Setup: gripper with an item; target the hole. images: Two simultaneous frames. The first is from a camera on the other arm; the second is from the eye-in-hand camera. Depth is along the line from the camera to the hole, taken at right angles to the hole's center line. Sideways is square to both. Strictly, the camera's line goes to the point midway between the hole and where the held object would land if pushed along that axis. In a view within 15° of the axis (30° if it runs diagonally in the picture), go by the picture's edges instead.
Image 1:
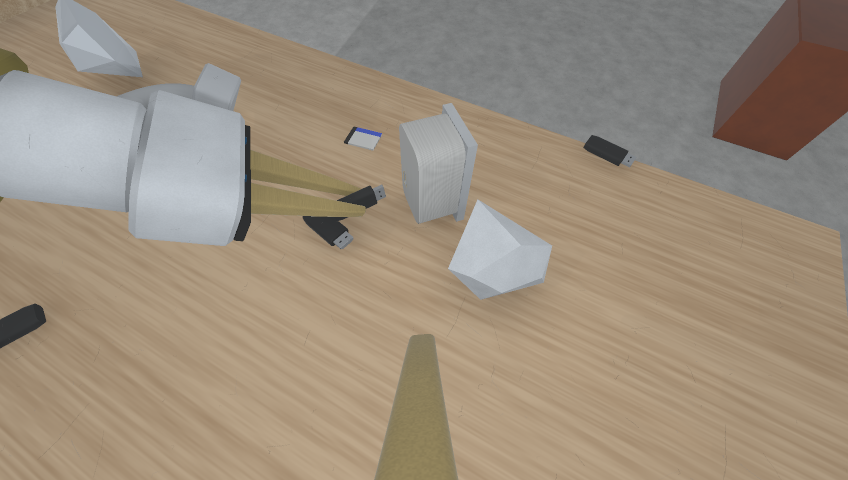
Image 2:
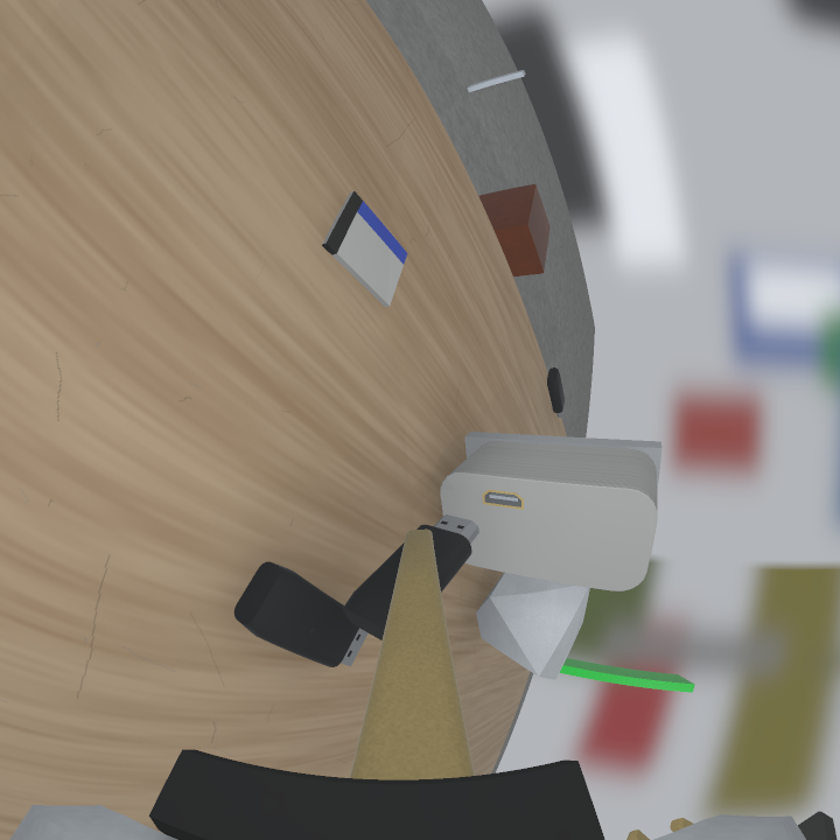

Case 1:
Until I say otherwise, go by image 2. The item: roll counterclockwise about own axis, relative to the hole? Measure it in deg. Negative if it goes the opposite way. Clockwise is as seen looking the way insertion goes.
0
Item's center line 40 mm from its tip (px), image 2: (382, 608)
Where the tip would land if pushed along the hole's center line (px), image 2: (483, 496)
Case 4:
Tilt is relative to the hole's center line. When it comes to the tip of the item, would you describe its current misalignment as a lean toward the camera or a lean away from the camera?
Toward
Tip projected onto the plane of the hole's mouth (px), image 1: (405, 184)
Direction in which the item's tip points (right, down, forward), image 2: [0.58, -0.42, 0.70]
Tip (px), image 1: (383, 190)
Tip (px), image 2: (460, 522)
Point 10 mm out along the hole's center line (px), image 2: (492, 512)
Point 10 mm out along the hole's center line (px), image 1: (393, 181)
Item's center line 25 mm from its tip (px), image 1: (356, 202)
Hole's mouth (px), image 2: (502, 499)
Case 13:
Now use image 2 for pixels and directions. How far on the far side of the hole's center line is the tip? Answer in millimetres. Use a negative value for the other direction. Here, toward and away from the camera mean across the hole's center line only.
4.4
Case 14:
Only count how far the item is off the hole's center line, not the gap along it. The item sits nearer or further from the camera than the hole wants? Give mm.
Further, 4.4 mm.
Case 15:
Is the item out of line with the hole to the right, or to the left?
left
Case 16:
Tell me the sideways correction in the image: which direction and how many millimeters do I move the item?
Right, 6.2 mm
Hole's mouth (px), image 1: (404, 178)
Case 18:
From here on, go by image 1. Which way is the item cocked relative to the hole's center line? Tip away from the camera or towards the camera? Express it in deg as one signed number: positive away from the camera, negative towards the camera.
1
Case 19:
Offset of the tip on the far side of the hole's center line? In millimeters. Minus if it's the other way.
5.9
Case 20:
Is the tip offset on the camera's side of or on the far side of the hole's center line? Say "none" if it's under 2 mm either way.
Far side
